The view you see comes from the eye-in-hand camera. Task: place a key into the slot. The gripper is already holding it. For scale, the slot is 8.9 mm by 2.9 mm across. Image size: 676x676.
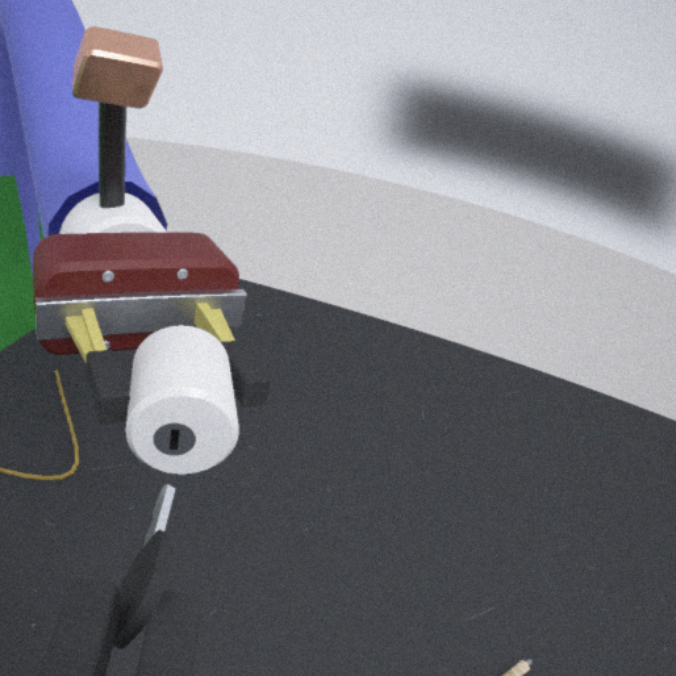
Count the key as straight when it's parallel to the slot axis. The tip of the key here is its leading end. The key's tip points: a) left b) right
b
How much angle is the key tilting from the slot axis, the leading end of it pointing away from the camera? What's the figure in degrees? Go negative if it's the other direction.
+6
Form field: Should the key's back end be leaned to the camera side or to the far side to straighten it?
The back end should be leaned 6° to the far side.
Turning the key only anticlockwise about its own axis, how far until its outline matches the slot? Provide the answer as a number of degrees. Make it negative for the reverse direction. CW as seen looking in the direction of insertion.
+23
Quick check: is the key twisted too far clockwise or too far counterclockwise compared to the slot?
clockwise
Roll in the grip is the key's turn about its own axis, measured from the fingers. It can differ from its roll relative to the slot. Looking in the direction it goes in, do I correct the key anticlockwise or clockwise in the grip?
anticlockwise
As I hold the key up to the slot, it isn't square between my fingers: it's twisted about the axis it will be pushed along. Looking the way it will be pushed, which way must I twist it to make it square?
Counterclockwise
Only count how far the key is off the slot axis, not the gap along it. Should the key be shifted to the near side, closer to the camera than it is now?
No
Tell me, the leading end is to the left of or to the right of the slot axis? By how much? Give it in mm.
Left, 2.5 mm
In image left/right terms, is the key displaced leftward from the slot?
Yes
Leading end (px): [166, 489]
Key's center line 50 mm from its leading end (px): [128, 632]
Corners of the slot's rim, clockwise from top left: [171, 429], [179, 429], [177, 449], [169, 449]
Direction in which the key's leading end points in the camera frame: [0.01, -0.48, 0.87]
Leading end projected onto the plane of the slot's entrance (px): [166, 424]
